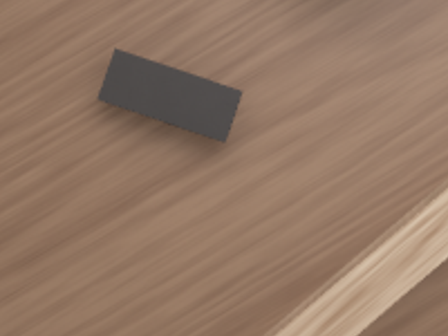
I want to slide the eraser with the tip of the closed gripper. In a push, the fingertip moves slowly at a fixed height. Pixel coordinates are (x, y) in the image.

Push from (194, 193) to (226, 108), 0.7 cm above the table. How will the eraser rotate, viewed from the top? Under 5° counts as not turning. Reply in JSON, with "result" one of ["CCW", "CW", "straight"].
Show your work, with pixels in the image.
In the image, it goes mostly up.
The center of mass is at (170, 96).
The push's line passes right of the center of mass.
Pushing up, right of the center of mass, turns it counterclockwise.
Answer: {"result": "CCW"}
